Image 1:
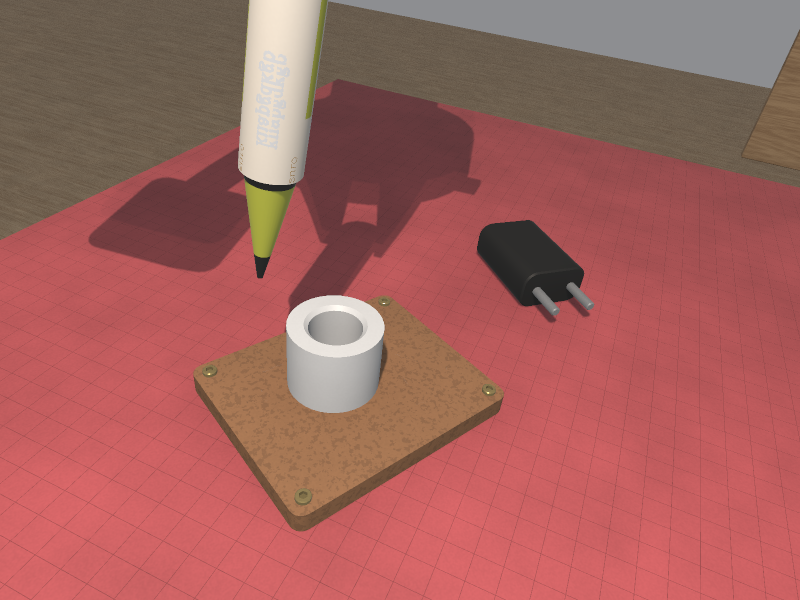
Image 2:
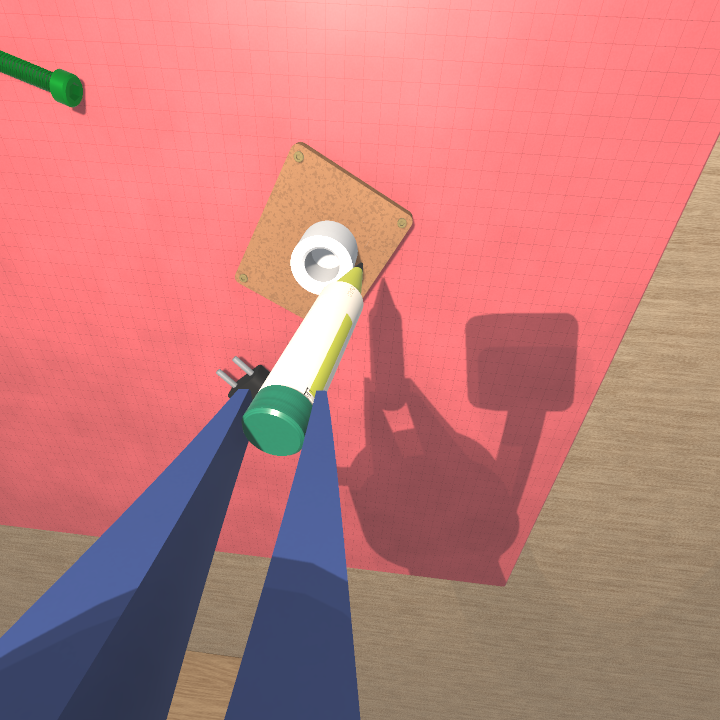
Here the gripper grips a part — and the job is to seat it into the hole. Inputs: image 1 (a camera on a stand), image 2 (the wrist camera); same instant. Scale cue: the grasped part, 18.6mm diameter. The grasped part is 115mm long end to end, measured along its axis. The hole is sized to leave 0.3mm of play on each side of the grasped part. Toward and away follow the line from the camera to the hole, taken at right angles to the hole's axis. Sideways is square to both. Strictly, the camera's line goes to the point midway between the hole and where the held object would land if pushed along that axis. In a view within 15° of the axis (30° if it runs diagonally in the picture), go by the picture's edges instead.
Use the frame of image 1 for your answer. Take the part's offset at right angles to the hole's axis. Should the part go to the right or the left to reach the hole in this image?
The right
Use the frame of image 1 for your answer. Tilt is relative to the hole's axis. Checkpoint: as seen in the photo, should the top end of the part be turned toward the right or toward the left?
left
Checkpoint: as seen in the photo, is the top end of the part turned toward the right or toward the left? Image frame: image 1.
right
